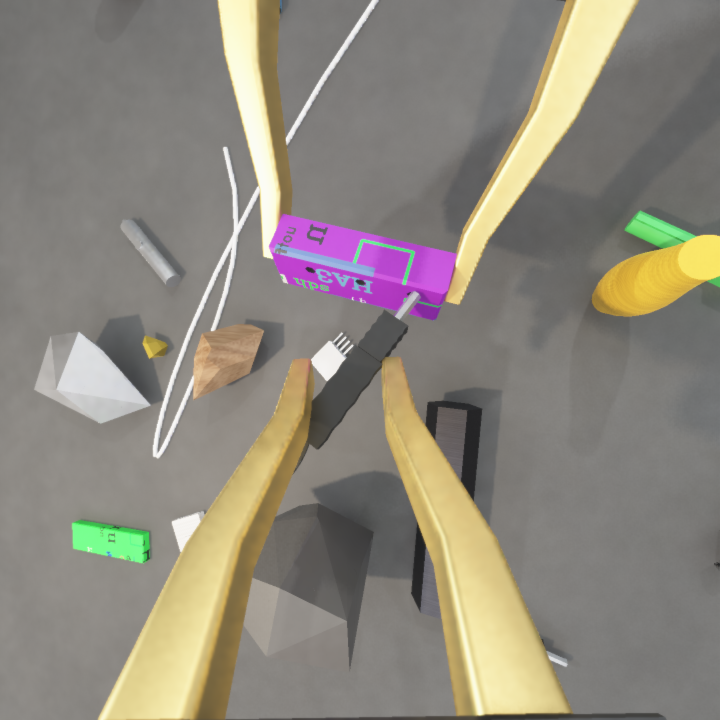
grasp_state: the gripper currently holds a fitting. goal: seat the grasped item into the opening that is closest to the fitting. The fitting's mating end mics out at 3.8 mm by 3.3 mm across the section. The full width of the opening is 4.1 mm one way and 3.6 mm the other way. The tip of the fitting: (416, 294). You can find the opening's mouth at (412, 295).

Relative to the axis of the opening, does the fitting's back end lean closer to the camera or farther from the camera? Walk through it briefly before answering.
If it were straight, the fitting would be seen about 60° from end-on
It's seen about 68° from end-on
Its back end leans 68 - 60 = 8° farther from the camera, so its tip points closer to the camera
=> farther

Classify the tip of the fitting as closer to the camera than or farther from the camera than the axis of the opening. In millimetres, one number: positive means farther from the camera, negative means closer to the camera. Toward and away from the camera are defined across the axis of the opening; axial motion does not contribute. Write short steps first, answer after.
Tip at (416, 294), opening at (412, 295)
Gap along the axis ≈ 0.8 mm
Pushed straight in, it lands at (417, 292)
Its miss has a component of 4.0 px closer to the camera
Scale that way ≈ 1.49 px/mm
Offset = 4.0 / 1.49 = 2.7 mm
=> -2.7

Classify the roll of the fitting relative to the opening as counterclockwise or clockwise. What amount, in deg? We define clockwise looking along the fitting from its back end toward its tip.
Can't tell exactly from this view: probably between 10° clockwise and 32° counterclockwise. I'd look again from closer, or from another side.

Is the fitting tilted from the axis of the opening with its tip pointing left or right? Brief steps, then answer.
Tip at (416, 294)
50 mm back along its center line: (326, 411)
If it were straight, that would be at (376, 435)
The difference has a component of 56.3 px left
At about 3.2 px/mm, that's 56.3 / 3.2 = 17.6 mm
Its back end leans asin(17.6 / 50) = 21° that way, so its tip points right
=> right

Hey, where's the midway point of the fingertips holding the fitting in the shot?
(347, 372)

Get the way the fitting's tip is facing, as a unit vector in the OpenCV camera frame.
[0.60, -0.78, 0.15]
